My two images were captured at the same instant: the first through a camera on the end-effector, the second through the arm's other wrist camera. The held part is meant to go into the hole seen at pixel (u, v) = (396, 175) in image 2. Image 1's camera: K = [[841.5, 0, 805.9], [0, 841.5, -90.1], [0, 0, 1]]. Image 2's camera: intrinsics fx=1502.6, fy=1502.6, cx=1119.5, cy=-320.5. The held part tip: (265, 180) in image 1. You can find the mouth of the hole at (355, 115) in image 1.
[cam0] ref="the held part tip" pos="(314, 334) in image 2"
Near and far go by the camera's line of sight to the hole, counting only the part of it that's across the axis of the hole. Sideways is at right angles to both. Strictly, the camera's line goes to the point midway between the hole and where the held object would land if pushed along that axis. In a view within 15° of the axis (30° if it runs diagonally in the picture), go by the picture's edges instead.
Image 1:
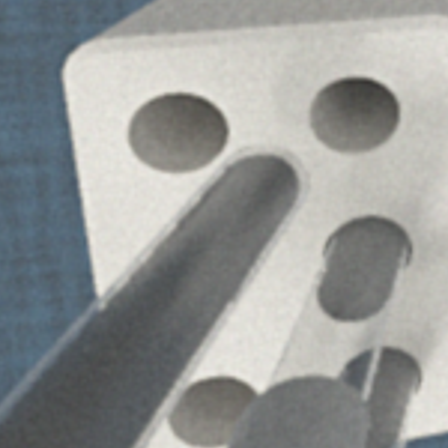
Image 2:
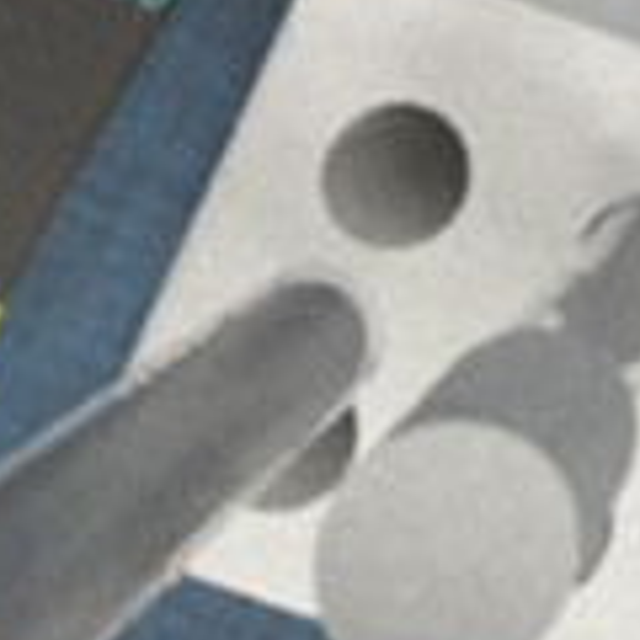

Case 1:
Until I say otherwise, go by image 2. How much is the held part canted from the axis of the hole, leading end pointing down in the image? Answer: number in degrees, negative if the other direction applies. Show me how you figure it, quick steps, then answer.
Leading end at (314, 334)
20 mm back along its center line: (131, 487)
If it were straight, that would be at (141, 473)
The difference has a component of 14.2 px down in the image
At about 21.39 px/mm, that's 14.2 / 21.39 = 0.7 mm
Its tail end leans asin(0.7 / 20) = 2° that way, so its leading end points up in the image
Answer: -2
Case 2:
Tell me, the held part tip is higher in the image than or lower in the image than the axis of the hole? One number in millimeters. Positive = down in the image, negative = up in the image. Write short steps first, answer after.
Leading end at (314, 334), hole at (396, 175)
Gap along the axis ≈ 11.1 mm
Pushed straight in, it lands at (382, 280)
Its miss has a component of 104.5 px down in the image
Scale that way ≈ 14.78 px/mm
Offset = 104.5 / 14.78 = 7.1 mm
Answer: 7.1
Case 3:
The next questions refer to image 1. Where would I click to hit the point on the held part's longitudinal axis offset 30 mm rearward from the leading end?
(119, 370)
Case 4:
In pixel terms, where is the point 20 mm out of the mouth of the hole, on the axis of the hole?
(312, 195)
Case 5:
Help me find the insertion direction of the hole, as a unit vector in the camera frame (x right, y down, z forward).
[-0.29, -0.17, 0.94]
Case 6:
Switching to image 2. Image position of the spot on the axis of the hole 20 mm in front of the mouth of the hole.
(266, 258)
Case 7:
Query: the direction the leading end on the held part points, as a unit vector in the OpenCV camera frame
[-0.08, 0.06, 0.99]
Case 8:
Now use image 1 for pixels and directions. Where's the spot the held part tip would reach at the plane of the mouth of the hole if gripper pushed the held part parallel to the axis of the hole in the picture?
(294, 137)
